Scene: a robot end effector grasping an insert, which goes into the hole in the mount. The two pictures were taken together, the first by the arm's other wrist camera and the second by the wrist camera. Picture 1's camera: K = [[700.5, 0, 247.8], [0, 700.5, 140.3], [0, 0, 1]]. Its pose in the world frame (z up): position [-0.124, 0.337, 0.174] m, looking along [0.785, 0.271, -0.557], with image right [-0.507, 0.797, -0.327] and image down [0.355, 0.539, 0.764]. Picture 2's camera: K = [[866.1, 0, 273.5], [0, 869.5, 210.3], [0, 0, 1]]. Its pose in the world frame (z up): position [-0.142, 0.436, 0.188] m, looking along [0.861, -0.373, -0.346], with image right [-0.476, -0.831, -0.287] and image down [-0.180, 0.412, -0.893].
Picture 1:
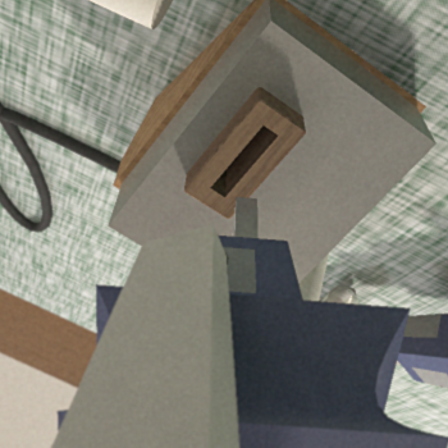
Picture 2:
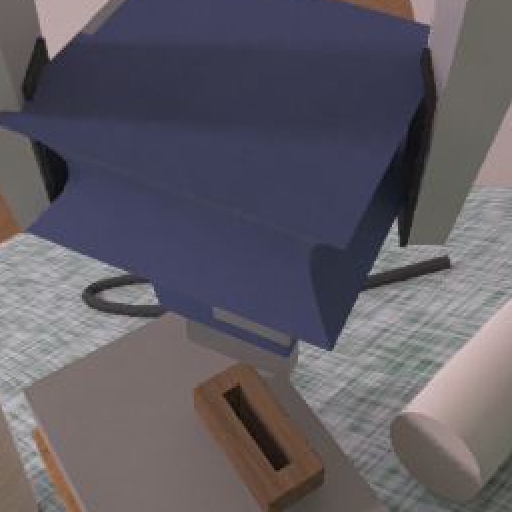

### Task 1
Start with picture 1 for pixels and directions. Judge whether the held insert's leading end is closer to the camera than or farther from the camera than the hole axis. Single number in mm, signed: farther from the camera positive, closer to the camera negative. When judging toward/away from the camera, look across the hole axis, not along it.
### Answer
3
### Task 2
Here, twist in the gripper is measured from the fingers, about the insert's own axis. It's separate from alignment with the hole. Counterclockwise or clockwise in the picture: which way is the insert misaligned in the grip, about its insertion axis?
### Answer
clockwise
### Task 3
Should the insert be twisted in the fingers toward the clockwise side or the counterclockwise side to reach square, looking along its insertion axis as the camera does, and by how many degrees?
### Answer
the counterclockwise side, 23 degrees
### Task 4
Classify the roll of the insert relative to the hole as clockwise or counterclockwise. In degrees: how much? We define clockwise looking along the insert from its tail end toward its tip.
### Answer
counterclockwise, 32°
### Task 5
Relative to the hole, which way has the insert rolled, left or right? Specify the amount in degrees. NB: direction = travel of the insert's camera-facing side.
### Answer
left, 32°
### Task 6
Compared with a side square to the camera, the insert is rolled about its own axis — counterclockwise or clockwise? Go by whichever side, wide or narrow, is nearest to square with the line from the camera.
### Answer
clockwise
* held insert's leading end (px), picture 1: (242, 238)
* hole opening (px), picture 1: (243, 162)
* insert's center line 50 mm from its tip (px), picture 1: (239, 426)
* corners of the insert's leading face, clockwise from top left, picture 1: (236, 196), (256, 198), (247, 278), (228, 276)
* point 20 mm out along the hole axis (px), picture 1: (243, 204)
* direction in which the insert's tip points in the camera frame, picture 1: [0.00, -0.45, 0.89]
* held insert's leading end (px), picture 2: (242, 352)
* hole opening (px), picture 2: (257, 426)
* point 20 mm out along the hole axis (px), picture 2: (257, 380)
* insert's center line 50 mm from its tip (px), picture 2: (238, 179)
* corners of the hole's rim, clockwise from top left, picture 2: (221, 393), (239, 383), (294, 460), (276, 472)
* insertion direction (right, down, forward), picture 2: [-0.02, 0.65, 0.76]
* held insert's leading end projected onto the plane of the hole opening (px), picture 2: (243, 421)
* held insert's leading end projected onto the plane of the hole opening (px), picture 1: (243, 173)
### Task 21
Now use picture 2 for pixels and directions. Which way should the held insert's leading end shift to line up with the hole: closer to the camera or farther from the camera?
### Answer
closer
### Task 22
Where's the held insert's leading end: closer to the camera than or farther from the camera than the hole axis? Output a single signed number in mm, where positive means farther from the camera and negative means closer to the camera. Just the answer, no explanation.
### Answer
1
